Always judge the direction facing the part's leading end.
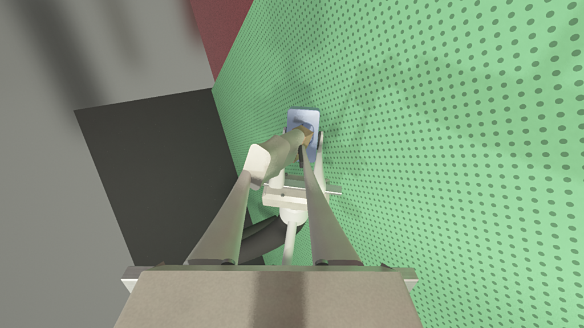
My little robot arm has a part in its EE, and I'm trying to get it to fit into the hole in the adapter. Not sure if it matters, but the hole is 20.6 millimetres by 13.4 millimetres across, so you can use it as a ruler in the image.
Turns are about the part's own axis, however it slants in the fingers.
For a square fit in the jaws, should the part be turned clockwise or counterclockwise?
Clockwise
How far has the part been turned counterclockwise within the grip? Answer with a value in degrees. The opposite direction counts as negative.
21
